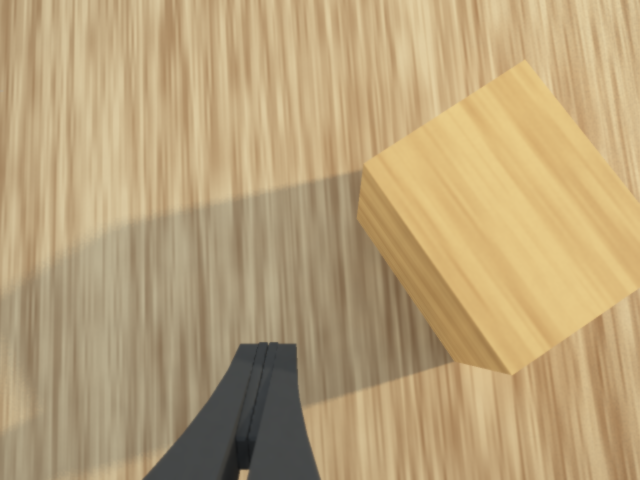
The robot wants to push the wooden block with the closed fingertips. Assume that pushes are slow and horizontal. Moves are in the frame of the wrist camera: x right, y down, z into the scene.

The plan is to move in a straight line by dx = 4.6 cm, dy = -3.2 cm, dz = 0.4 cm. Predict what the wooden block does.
It slides, and turns clockwise by about 15° (seen from above).

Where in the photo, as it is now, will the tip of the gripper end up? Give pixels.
(465, 217)

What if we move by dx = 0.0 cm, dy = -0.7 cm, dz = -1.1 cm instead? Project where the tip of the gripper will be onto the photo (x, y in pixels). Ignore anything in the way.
(264, 333)

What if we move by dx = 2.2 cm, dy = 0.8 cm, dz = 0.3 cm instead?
(365, 388)

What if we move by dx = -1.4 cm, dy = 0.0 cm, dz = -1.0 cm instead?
(199, 364)

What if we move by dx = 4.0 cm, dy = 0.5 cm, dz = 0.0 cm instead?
(443, 378)

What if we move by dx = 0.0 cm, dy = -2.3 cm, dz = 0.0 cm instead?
(269, 253)
